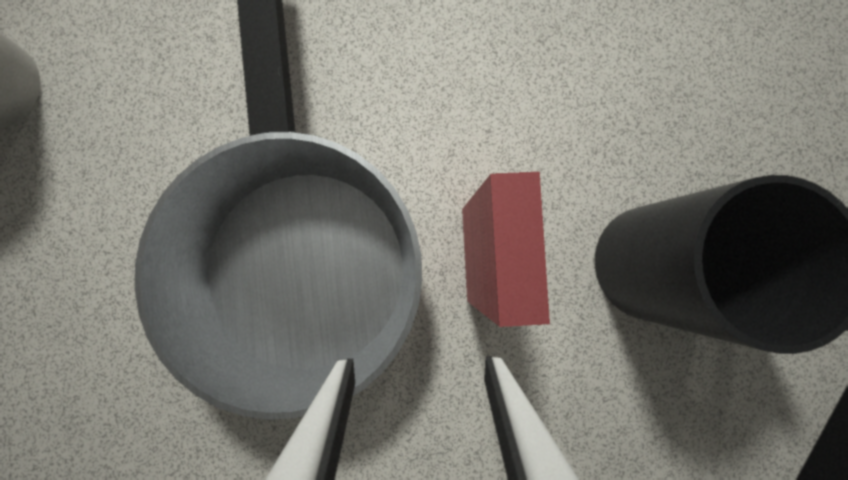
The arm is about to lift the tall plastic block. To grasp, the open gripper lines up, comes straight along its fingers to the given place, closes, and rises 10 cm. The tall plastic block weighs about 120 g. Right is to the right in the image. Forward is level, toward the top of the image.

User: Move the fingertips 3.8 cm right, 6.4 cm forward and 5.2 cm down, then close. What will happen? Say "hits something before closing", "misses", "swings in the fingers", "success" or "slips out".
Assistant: success

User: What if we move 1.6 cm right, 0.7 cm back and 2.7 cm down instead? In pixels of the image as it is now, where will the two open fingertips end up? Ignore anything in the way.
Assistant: [410, 368] and [514, 366]

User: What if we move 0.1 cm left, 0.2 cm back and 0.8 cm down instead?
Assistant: [354, 370] and [476, 368]

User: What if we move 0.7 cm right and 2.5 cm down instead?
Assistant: [385, 349] and [490, 348]

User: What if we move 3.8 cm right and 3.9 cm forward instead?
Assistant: [481, 235] and [607, 234]

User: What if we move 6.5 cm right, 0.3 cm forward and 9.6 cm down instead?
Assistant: [501, 314] and [569, 313]

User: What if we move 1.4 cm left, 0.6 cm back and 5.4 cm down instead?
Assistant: [343, 347] and [430, 346]
